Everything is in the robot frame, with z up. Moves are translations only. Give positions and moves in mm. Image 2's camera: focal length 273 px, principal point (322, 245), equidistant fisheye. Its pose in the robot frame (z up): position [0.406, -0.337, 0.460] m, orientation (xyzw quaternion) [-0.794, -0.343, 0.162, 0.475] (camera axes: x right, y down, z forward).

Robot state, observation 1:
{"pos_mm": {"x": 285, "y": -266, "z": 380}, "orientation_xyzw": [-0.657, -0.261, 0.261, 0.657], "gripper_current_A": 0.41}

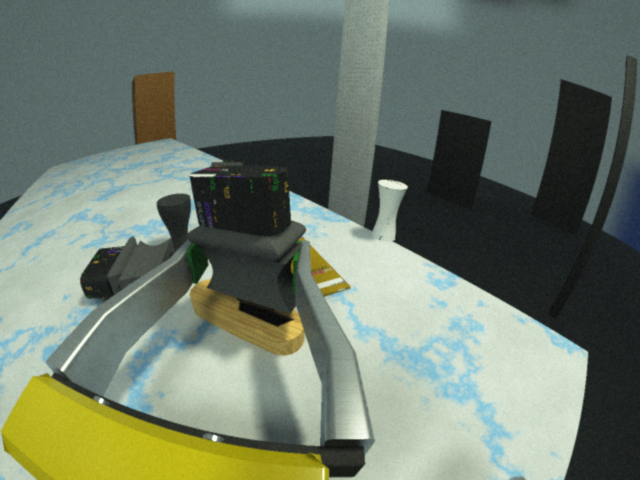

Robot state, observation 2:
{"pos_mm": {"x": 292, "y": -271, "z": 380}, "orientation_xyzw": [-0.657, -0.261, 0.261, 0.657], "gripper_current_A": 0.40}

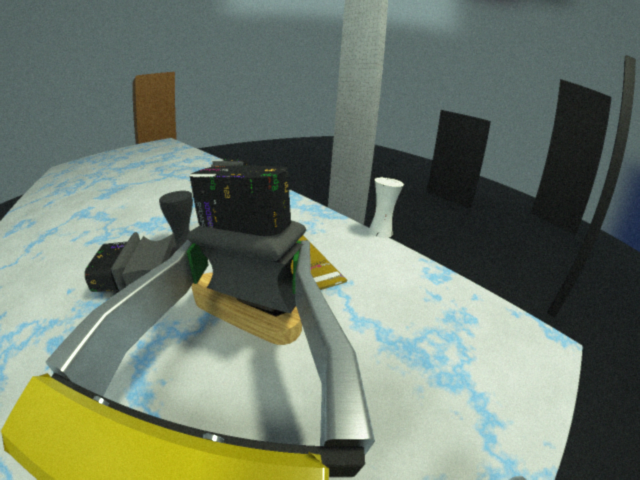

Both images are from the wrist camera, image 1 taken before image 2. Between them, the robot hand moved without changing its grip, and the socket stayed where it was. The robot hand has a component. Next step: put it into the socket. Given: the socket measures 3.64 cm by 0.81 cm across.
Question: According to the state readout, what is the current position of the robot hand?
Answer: {"x": 292, "y": -271, "z": 380}
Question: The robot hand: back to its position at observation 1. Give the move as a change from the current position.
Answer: {"x": -7, "y": 5, "z": 0}
